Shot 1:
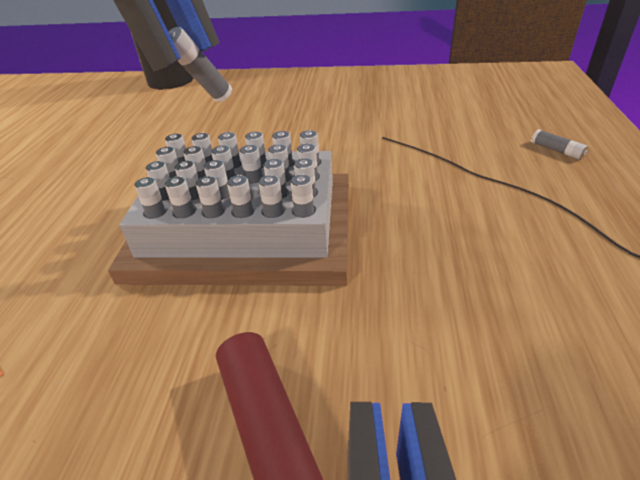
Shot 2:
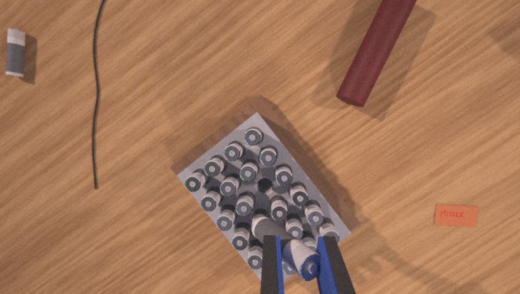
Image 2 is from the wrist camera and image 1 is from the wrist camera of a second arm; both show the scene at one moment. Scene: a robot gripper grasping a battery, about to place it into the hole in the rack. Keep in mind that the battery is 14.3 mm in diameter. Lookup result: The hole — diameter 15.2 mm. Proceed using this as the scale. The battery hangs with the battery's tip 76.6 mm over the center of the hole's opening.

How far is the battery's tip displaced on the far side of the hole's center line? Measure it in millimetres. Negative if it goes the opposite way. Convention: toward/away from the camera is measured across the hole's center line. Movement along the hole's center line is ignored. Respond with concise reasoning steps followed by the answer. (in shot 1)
Shot 1: leading end at (223, 93), hole at (248, 193)
Shot 2: leading end at (261, 227), hole at (264, 186)
Let g be the gap along the axis, d the offset away from shot 1's camera, and s the offset to the right in shot 1
s ≈ -4.5 mm
In shot 1 it looks 67.5 mm out along the axis: 0.83 g + 0.55 d = 67.5
In shot 2 it looks 26.8 mm out along the axis: 0.25 g + 0.84 d - 0.48 s = 26.8
Solving: g = 77.1 mm, d = 6.4 mm
So: 6.4

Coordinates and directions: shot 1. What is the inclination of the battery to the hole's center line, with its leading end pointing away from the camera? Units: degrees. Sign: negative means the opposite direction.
18

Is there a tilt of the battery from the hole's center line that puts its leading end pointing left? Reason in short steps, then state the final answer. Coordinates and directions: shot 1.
Leading end at (223, 93)
50 mm back along its center line: (171, 36)
If it were straight, that would be at (206, 11)
The difference has a component of 38.4 px left
At about 1.75 px/mm, that's 38.4 / 1.75 = 21.9 mm
Its tail end leans asin(21.9 / 50) = 26° that way, so its leading end points right
So: no

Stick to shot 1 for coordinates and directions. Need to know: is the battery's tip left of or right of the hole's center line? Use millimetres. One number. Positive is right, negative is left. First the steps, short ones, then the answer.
Leading end at (223, 93), hole at (248, 193)
Gap along the axis ≈ 76.6 mm
Pushed straight in, it lands at (242, 189)
Its miss has a component of 6.0 px left
Scale that way ≈ 1.32 px/mm
Offset = 6.0 / 1.32 = 4.5 mm
So: -4.5
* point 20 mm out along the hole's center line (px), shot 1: (244, 170)
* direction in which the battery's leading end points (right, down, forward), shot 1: [0.41, 0.39, 0.82]
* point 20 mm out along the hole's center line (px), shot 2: (264, 191)
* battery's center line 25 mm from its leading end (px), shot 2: (282, 244)
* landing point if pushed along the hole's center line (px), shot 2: (264, 194)

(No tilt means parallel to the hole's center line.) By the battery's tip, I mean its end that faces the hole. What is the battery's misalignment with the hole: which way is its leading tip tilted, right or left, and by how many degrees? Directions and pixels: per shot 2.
Left, 31 degrees

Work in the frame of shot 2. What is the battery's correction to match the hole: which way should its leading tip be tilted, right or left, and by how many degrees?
Right, 31 degrees

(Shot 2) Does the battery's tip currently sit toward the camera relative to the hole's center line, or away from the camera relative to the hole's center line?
away
